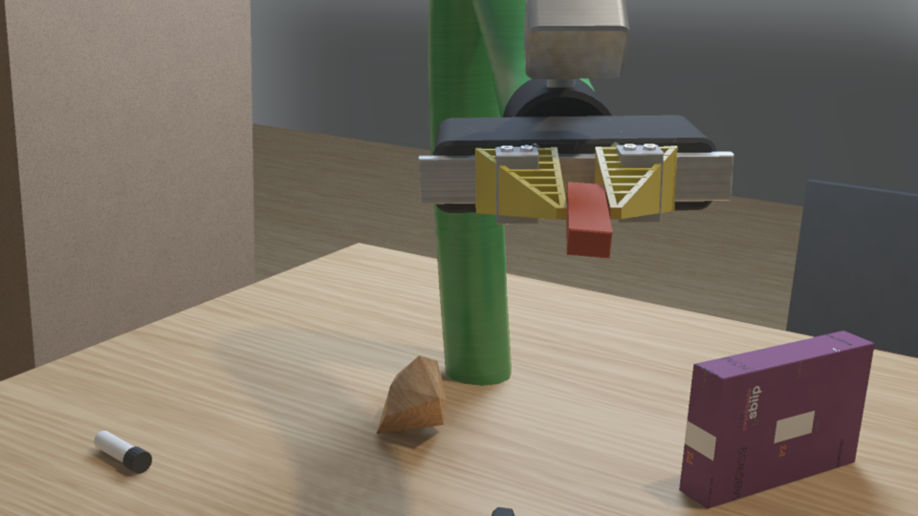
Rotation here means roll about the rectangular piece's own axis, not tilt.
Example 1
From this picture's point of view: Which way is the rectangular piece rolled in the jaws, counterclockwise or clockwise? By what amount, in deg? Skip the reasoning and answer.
Clockwise, 4 deg

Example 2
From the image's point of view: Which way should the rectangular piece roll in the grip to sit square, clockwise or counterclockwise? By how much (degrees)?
Counterclockwise, 4 deg
